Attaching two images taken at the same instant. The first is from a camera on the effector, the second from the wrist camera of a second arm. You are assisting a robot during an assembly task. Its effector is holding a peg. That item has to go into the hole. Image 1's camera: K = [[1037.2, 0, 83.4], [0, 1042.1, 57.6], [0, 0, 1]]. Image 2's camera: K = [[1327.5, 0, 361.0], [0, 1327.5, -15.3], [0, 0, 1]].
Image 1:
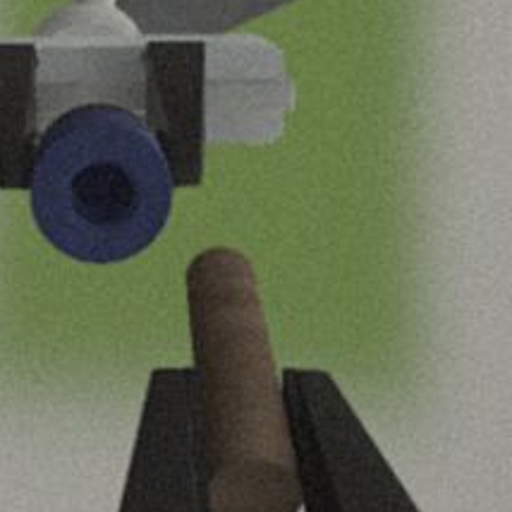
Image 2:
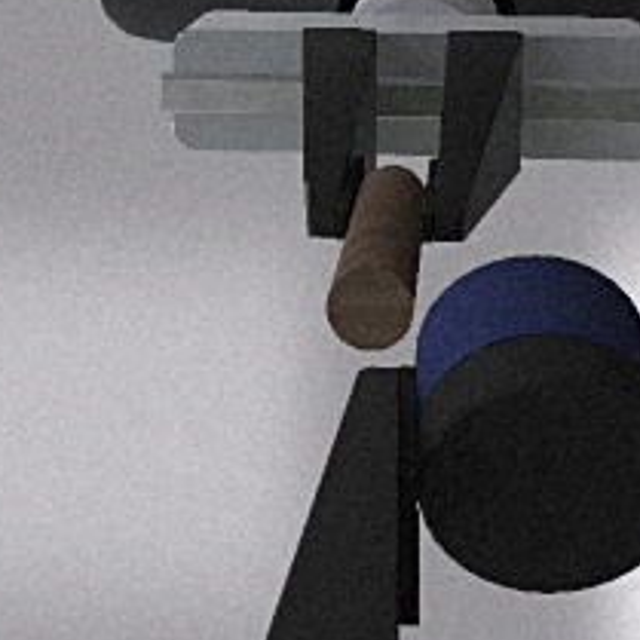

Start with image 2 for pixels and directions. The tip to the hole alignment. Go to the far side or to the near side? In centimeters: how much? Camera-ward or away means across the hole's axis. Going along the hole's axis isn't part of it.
0.80 cm to the near side
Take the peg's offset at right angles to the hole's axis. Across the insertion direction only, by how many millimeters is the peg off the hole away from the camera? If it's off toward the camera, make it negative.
+8.0 mm
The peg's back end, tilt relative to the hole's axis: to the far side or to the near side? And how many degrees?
13° to the far side
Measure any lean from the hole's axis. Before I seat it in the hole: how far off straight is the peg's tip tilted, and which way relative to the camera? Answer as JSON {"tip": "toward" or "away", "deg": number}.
{"tip": "toward", "deg": 13}
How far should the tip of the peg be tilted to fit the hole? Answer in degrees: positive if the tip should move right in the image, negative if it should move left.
+2°
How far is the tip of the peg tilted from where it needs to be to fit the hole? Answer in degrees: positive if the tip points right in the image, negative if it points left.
-2°
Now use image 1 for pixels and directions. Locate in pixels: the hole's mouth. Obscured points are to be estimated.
[101, 195]
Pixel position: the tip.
[220, 277]
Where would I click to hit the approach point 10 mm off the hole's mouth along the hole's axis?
[102, 209]
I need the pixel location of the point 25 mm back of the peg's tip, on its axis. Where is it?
[234, 366]
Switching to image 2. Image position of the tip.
[369, 309]
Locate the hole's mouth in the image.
[531, 353]
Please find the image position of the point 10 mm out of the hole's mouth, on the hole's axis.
[524, 306]
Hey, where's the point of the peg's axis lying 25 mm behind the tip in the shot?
[382, 249]
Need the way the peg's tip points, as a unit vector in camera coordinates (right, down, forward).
[-0.08, 0.14, -0.99]
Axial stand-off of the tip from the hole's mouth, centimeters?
2.25 cm
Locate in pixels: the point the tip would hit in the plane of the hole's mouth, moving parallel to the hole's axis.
[365, 413]
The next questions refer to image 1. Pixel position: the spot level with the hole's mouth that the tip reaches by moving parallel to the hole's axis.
[204, 238]
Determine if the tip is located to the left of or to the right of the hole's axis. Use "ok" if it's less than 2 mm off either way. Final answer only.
right
